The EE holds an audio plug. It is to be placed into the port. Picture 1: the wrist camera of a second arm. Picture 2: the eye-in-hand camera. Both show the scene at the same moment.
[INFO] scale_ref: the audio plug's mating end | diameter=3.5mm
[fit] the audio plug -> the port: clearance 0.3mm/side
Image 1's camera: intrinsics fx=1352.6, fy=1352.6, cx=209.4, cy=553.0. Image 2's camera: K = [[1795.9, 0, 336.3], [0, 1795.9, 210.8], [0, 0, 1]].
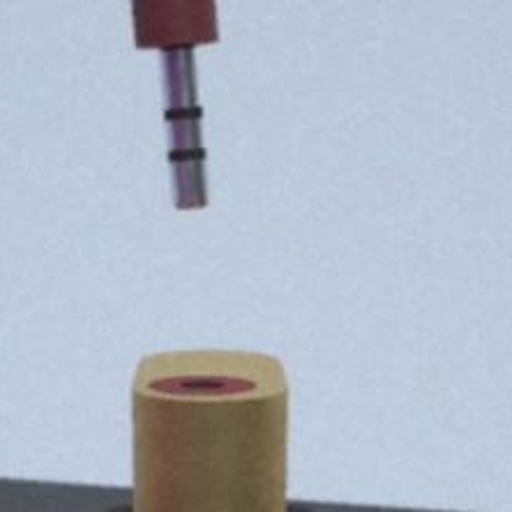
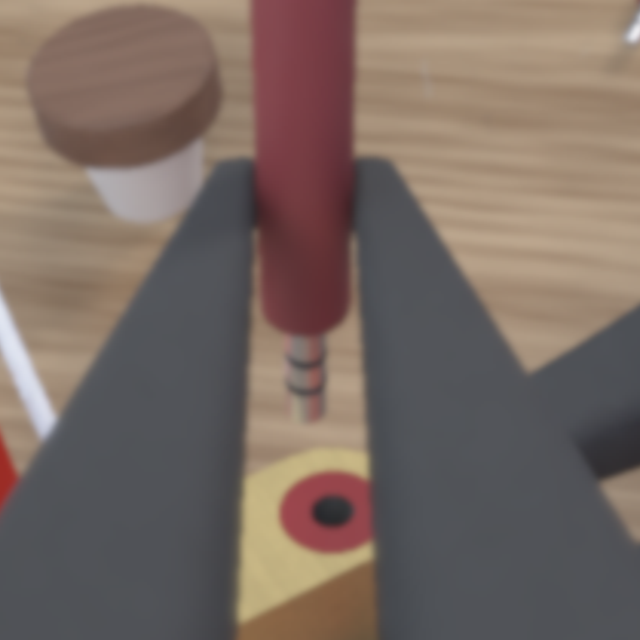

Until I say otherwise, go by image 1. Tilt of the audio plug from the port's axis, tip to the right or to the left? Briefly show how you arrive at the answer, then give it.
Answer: Tip at (191, 208)
10 mm back along its center line: (181, 92)
If it were straight, that would be at (191, 92)
The difference has a component of 9.9 px to the left
At about 11.28 px/mm, that's 9.9 / 11.28 = 0.9 mm
Its back end leans asin(0.9 / 10) = 5° that way, so its tip points to the right
So: Right

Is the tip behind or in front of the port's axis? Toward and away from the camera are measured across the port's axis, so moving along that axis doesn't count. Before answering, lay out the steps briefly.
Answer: Image 1: tip at (191, 208), port at (202, 385)
Image 2: tip at (306, 412), port at (332, 511)
Let g be the gap along the axis, d the offset away from image 1's camera, and s the offset to the right in image 1
s ≈ -0.9 mm
In image 1 it looks 15.9 mm out along the axis: 0.98 g + 0.18 d = 15.9
In image 2 it looks -1.9 mm across the axis (right is positive): -0.87 d - 0.5 s = -1.9
Solving: g = 15.7 mm, d = 2.7 mm
So: Behind

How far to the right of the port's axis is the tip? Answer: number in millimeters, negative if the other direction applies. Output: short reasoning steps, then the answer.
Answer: Tip at (191, 208), port at (202, 385)
Gap along the axis ≈ 15.7 mm
Pushed straight in, it lands at (192, 380)
Its miss has a component of 9.7 px to the left
Scale that way ≈ 10.72 px/mm
Offset = 9.7 / 10.72 = 0.9 mm
So: -0.9

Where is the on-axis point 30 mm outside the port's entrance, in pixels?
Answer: (201, 38)

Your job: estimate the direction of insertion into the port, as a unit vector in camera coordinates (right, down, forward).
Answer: [0.00, 0.95, 0.30]

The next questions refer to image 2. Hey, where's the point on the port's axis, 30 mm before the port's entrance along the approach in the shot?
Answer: (323, 271)

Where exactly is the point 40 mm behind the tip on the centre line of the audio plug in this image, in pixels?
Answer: (304, 55)

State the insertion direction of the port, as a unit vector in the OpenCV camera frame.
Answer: [0.02, 0.76, 0.64]

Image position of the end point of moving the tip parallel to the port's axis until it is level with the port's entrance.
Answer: (312, 530)

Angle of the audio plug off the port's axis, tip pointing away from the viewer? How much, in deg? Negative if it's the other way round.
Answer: 5
